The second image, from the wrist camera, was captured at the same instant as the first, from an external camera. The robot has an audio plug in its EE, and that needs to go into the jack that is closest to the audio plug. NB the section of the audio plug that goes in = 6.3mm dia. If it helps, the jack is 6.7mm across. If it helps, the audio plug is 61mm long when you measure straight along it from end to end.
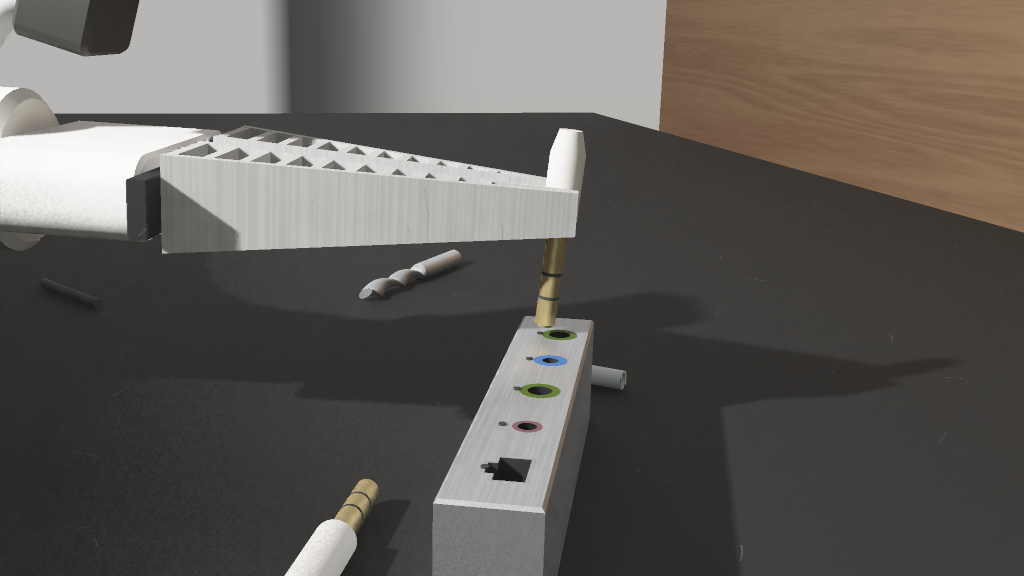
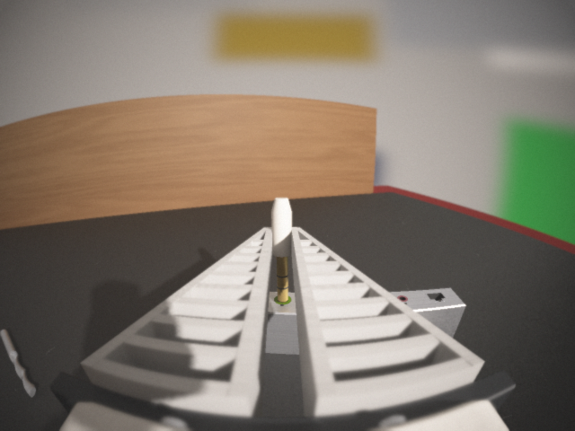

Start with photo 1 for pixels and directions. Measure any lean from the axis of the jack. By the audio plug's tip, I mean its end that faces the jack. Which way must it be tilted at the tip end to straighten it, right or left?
right
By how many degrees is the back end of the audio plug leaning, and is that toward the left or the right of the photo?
6°, toward the right.
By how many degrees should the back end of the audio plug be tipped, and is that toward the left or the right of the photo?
6°, toward the left.
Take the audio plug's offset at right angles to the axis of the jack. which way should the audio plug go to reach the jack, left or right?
right
